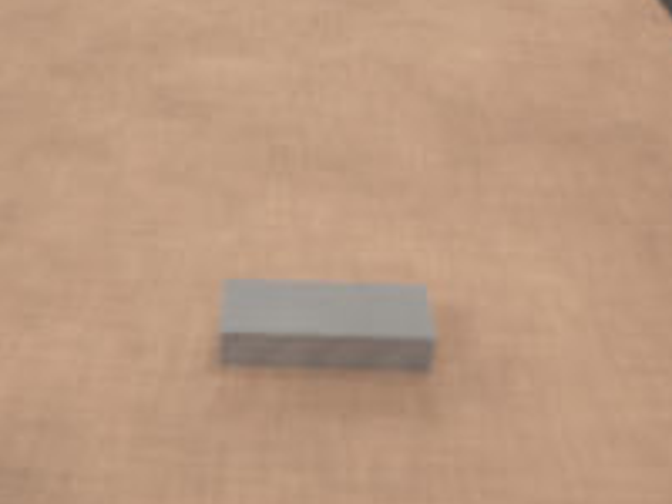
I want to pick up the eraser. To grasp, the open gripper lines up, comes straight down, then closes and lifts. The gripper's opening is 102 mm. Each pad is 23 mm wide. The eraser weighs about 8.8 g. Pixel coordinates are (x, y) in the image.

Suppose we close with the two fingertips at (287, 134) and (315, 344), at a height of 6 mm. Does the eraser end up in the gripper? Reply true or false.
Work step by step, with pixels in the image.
Way in: a finger hits the eraser at (371, 337).
Answer: false
